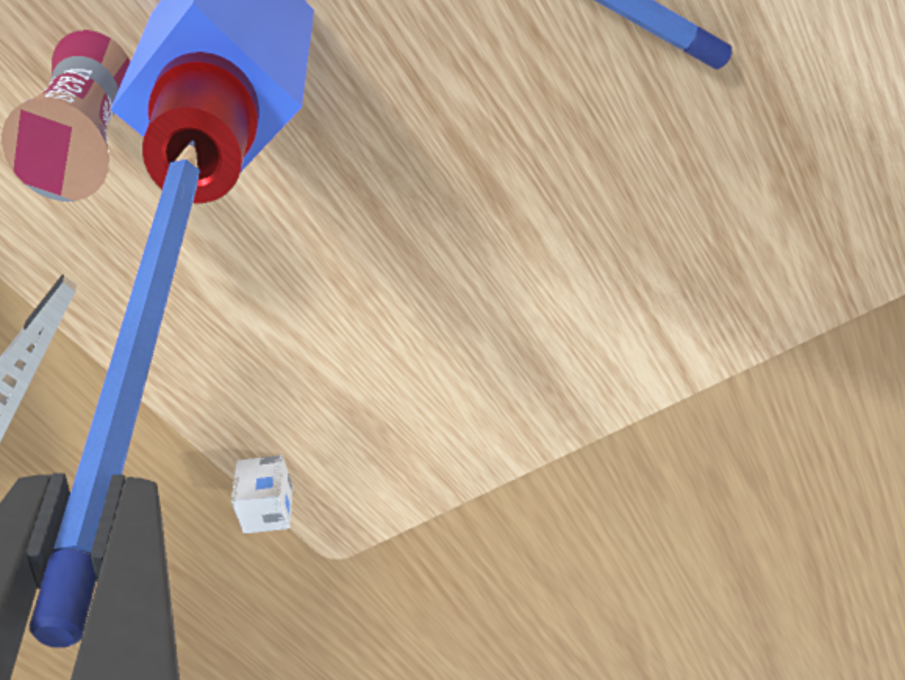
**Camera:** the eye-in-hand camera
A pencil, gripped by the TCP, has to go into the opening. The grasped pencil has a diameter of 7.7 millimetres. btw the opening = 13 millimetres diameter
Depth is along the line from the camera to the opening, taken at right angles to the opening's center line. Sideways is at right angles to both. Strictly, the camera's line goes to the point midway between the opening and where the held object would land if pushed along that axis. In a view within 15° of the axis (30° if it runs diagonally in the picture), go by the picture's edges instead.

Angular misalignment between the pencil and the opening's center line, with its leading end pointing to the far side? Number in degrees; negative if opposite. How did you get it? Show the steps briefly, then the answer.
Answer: If it were straight, the pencil would be seen about 27° from end-on
It's seen about 30° from end-on
Its back end leans 30 - 27 = 3° to the far side, so its leading end points to the near side
Final answer: -3
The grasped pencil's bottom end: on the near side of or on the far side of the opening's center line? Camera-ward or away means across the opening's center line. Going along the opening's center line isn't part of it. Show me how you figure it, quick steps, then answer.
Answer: Leading end at (192, 142), opening at (192, 157)
Gap along the axis ≈ 0.2 mm
Pushed straight in, it lands at (192, 142)
Its miss has a component of 14.5 px to the near side
Scale that way ≈ 3.86 px/mm
Offset = 14.5 / 3.86 = 3.8 mm
Final answer: Near side
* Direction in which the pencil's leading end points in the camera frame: [0.05, -0.77, 0.64]
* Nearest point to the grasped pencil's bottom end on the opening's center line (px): (191, 157)
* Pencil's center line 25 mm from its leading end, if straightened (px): (178, 194)
